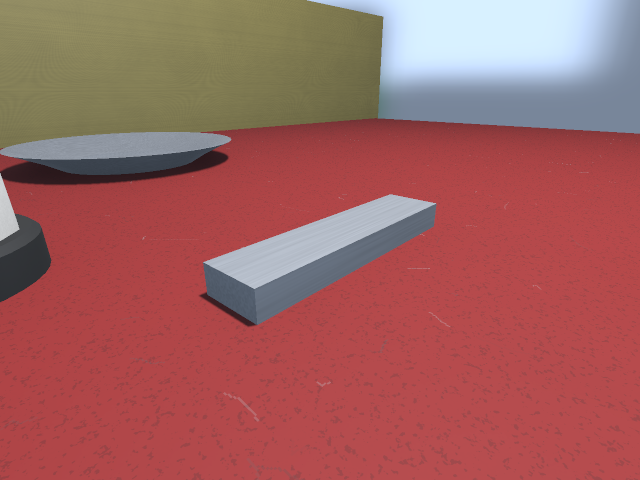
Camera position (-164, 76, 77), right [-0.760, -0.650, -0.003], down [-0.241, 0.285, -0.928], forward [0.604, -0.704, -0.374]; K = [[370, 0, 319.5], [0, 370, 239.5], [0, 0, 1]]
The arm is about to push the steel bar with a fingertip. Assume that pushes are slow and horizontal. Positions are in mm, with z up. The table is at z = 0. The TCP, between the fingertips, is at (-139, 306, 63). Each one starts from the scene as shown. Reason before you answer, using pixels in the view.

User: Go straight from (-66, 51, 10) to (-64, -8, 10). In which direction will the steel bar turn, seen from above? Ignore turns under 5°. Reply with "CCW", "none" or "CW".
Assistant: Center of mass: (343, 240)
Path: (110, 353) to (264, 275)
The line of the push goes through the center of mass.
That leaves almost no lever to turn it.
Answer: none

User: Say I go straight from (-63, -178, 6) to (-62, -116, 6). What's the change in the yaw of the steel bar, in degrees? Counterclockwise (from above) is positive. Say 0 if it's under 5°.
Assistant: Center of mass: (343, 240)
Path: (443, 197) to (399, 217)
The line of the push goes through the center of mass.
That leaves almost no lever to turn it.
Answer: 0

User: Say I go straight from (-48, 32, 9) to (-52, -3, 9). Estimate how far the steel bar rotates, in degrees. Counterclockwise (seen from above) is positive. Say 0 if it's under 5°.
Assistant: Center of mass: (343, 240)
Path: (145, 305) to (237, 273)
Looking along the push, its line passes 2 mm left of the center of mass.
That leaves almost no lever to turn it.
Answer: 0
